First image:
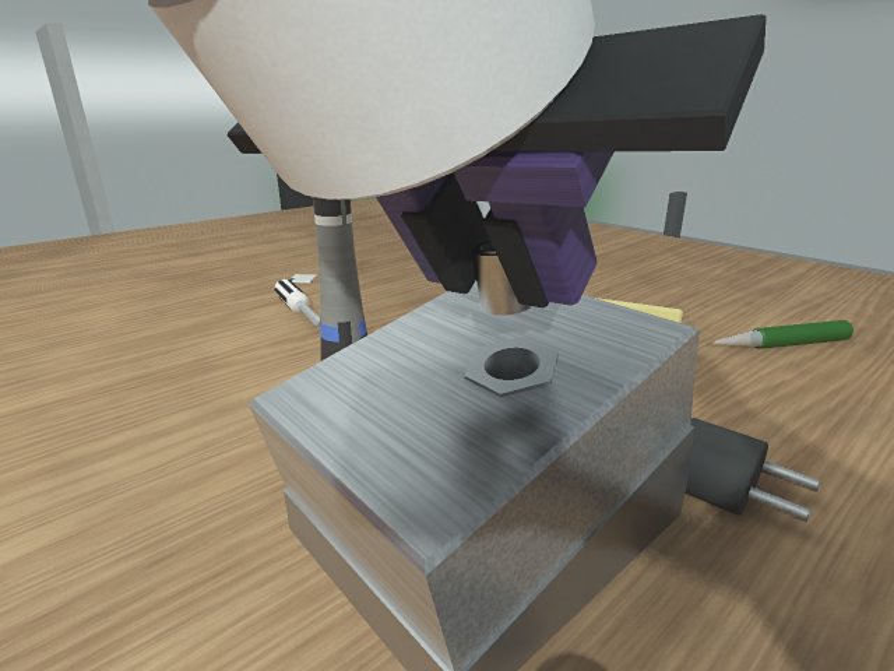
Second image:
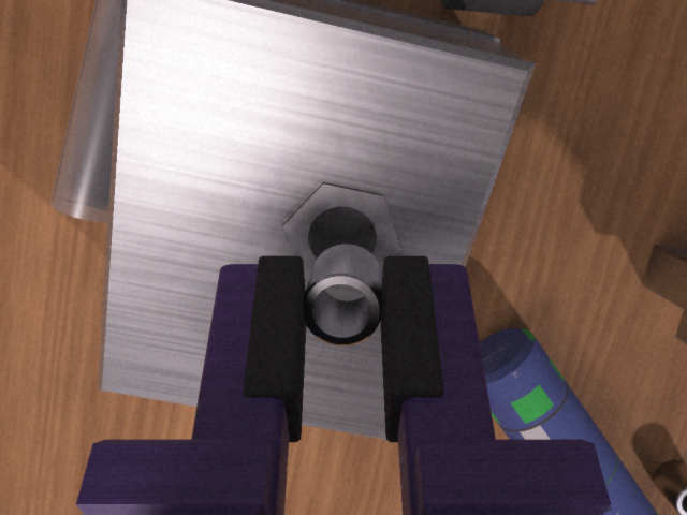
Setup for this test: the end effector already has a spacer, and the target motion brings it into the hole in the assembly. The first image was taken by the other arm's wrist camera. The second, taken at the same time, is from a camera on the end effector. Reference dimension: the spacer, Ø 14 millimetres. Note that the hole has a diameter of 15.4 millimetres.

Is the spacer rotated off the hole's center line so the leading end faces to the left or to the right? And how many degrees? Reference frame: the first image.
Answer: 0.0°
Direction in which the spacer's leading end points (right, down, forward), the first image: [0.16, 0.90, 0.41]
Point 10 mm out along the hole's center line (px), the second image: (342, 258)
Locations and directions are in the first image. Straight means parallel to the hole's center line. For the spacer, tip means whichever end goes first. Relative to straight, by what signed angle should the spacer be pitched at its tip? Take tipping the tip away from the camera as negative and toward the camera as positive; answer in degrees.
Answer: -6.8°
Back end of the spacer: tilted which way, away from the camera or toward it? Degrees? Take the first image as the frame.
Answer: Away from the camera, 6.8°
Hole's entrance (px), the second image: (342, 238)
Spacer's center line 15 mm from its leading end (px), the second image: (341, 309)
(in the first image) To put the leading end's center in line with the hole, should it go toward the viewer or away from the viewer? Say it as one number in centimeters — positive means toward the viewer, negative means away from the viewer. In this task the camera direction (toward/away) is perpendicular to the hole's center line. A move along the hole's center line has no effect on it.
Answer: -0.1
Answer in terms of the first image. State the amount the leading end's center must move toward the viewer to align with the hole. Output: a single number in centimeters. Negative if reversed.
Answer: -0.1
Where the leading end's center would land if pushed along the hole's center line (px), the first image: (514, 364)
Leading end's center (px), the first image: (507, 304)
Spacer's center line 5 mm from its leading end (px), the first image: (505, 286)
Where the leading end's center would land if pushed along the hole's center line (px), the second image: (346, 238)
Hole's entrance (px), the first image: (511, 363)
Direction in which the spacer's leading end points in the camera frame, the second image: [0.07, -0.34, 0.94]
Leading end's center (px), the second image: (346, 277)
